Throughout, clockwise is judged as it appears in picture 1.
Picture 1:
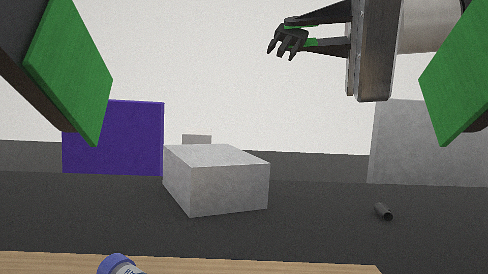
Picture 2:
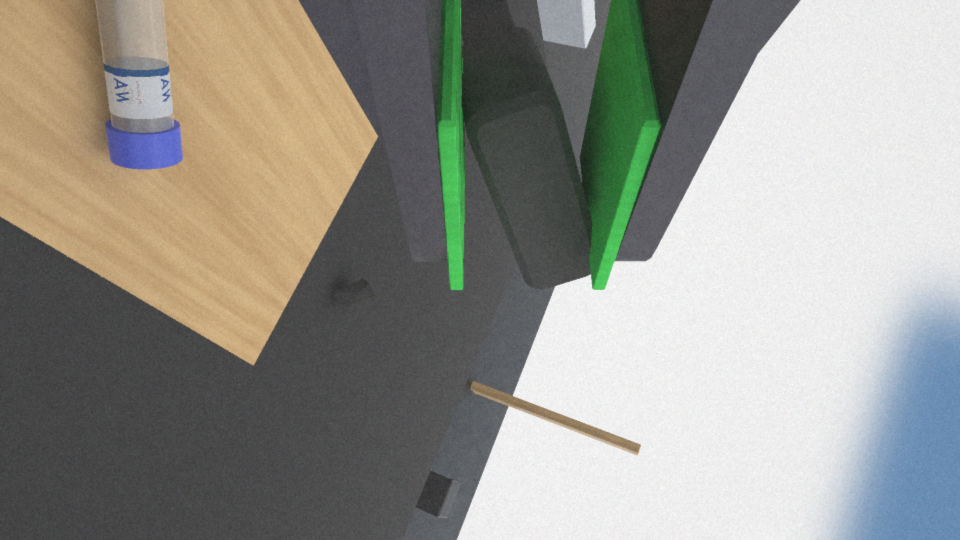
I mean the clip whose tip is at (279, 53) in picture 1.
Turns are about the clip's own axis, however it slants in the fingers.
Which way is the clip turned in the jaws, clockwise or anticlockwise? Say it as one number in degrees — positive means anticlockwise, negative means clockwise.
-18
